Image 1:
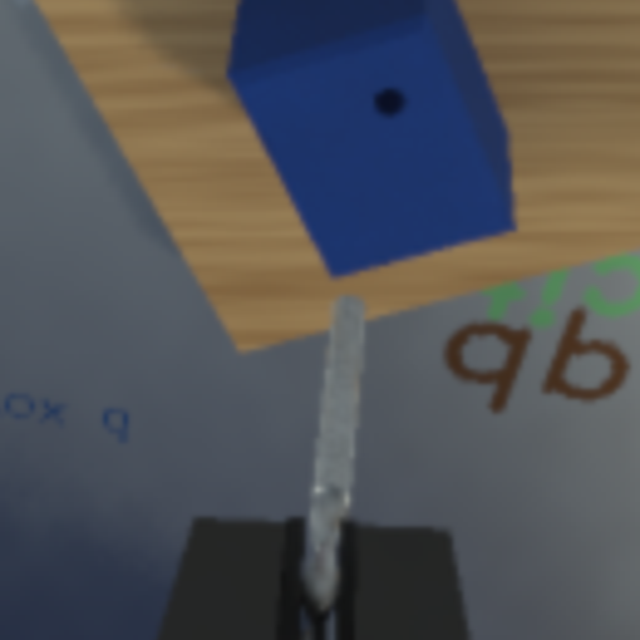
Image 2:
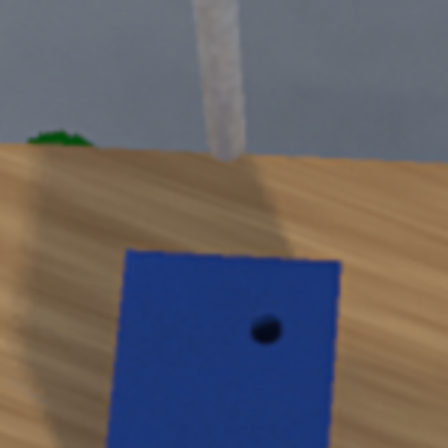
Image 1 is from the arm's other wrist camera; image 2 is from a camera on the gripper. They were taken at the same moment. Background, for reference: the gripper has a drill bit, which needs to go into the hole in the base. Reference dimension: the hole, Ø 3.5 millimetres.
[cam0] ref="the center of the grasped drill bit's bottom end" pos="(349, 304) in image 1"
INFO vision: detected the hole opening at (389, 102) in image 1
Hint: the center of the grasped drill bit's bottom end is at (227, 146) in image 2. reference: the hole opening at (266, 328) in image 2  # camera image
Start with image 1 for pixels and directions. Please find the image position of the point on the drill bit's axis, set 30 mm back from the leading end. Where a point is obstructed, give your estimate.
(326, 547)

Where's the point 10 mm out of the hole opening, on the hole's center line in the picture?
(389, 157)

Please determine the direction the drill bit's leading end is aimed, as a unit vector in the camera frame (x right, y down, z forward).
[0.08, -0.72, 0.69]

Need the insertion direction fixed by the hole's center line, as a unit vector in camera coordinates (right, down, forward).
[0.04, -0.73, 0.69]

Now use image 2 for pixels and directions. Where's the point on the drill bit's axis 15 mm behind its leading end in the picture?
(217, 28)

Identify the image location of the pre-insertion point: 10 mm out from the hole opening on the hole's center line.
(267, 282)

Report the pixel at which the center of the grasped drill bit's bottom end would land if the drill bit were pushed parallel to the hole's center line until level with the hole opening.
(233, 322)

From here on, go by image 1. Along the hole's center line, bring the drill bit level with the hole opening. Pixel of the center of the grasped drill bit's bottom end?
(358, 108)

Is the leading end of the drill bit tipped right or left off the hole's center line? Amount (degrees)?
Right, 2.0°

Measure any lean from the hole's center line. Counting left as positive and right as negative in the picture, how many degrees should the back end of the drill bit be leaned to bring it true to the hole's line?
-2.0°
